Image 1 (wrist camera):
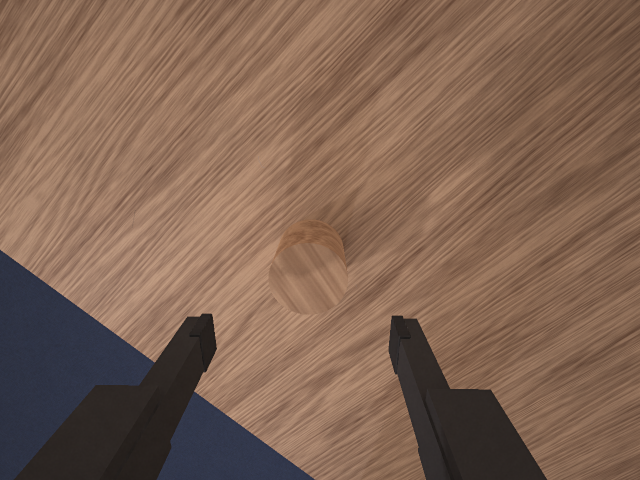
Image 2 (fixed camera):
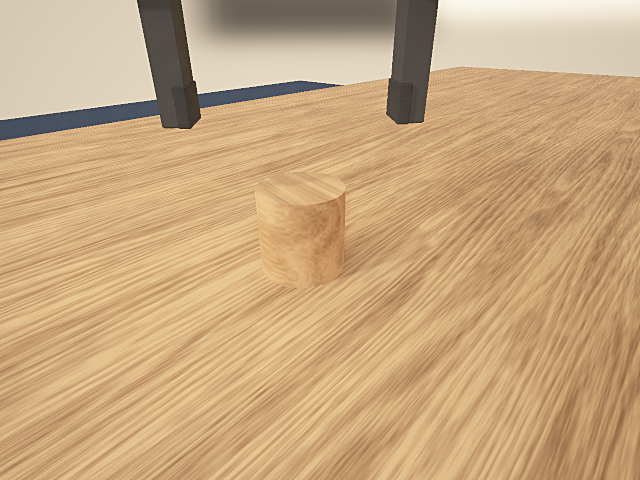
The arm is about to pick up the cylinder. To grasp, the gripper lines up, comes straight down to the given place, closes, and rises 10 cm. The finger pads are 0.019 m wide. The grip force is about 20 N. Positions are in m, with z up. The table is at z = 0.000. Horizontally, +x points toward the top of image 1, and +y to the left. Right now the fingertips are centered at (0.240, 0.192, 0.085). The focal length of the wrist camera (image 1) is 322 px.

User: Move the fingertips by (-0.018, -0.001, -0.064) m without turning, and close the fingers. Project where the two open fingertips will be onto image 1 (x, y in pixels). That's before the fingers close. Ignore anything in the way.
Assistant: (247, 298) and (371, 300)

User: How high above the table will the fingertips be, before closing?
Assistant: 0.021 m

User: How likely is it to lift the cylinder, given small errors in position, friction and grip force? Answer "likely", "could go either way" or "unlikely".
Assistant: unlikely
